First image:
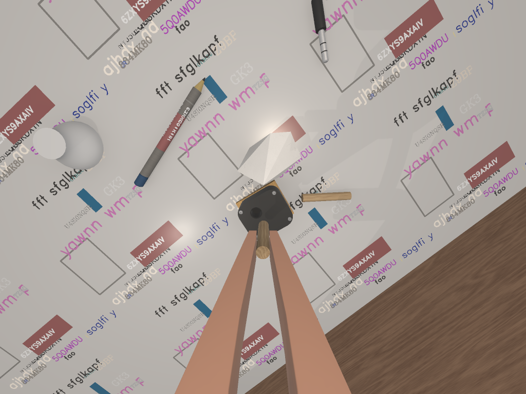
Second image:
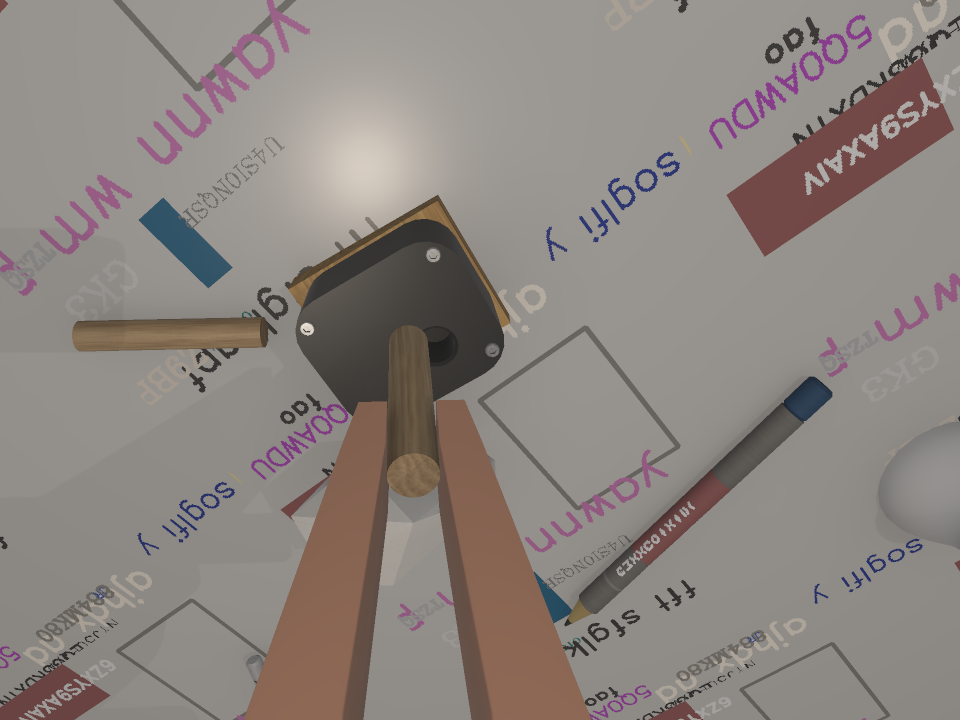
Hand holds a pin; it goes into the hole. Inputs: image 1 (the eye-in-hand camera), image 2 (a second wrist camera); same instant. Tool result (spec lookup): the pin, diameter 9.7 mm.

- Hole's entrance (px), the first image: (256, 213)
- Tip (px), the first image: (263, 225)
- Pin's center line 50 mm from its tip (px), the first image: (262, 247)
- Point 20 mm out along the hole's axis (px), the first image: (255, 219)
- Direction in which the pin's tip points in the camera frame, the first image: [0.01, -0.19, 0.98]
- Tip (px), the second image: (408, 342)
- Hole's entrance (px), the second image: (436, 346)
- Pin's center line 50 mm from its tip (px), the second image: (412, 452)
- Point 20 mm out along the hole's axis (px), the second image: (439, 377)
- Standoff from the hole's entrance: 15 mm
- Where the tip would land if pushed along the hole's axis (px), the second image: (408, 321)
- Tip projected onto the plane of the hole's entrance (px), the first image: (263, 220)
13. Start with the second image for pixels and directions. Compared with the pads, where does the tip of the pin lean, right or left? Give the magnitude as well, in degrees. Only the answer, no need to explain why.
Left, 1°
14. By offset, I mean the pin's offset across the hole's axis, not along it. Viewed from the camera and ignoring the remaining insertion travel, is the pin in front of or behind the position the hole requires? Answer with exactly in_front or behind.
in_front
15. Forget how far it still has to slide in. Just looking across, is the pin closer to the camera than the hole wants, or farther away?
closer
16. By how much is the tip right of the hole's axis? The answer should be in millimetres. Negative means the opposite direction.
-7
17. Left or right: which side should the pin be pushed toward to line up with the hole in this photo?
right
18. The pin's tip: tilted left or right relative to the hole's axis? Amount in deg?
Left, 1°
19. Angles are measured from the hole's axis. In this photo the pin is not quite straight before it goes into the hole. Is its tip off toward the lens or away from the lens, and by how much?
Toward the lens, 2°
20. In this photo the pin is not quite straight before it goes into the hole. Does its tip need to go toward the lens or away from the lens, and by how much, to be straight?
Away from the lens, 2°
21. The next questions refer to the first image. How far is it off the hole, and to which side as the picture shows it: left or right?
8 mm to the right
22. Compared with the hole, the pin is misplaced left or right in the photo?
Right
